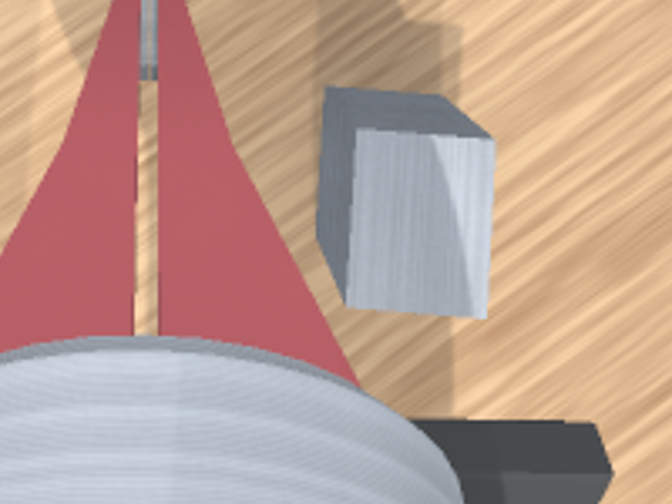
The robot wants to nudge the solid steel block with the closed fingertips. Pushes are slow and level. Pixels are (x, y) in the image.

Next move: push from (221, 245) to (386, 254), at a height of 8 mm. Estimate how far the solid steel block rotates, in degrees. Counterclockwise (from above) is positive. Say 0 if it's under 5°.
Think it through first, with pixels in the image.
In the image, it goes mostly right.
The center of mass is at (398, 191). Projected to the push's height, it's at (388, 177).
The push's line passes below the center of mass.
Pushing right, below the center of mass, turns it counterclockwise.
Answer: 40
